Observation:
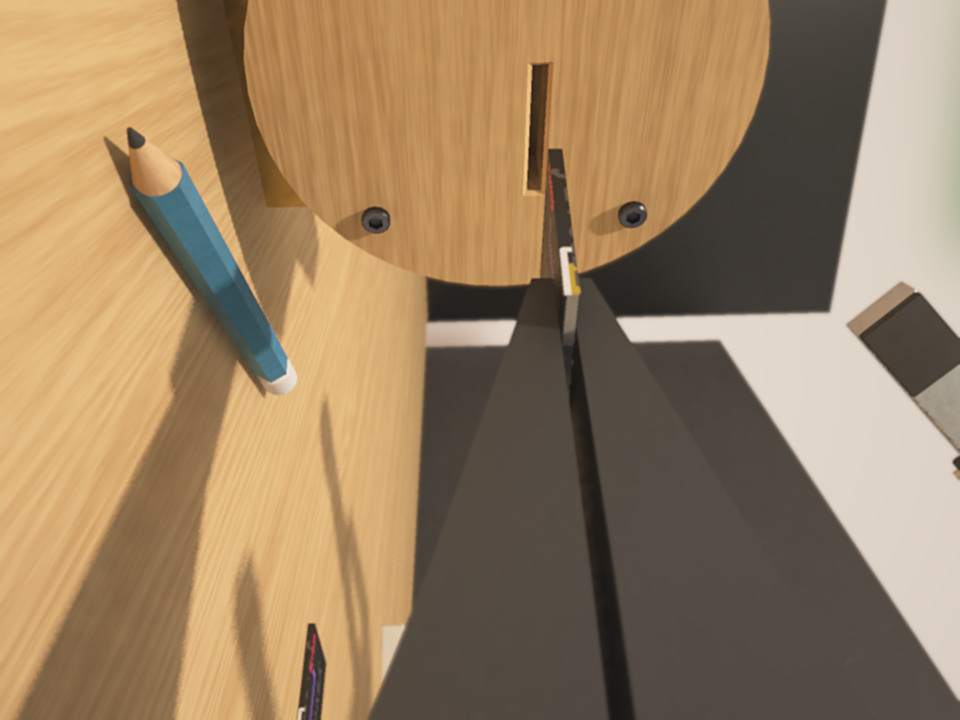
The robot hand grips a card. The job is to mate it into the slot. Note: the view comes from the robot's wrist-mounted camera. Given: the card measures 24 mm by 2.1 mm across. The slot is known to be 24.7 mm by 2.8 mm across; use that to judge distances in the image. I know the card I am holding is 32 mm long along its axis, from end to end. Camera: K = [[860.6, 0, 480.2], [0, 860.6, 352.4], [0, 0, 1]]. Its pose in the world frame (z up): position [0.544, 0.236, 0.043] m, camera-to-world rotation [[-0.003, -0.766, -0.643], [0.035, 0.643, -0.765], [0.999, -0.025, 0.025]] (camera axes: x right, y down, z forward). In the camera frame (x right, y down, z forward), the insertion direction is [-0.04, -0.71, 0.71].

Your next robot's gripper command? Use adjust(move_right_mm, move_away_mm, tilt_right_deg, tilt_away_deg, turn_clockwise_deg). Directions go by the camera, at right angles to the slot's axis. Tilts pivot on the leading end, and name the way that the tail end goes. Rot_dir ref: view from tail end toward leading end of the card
adjust(0.0, 0.0, 2, 0, 0)
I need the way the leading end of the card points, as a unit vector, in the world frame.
[0.09, -1.00, 0.04]
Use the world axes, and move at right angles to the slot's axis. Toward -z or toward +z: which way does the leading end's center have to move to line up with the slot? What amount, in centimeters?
0.00 cm
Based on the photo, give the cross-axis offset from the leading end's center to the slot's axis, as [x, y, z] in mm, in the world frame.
[0.0, 0.0, 0.0]
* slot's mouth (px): [537, 133]
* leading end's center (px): [550, 215]
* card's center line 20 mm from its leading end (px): [558, 302]
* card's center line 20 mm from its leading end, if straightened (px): [563, 302]
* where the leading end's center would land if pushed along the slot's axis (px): [537, 132]
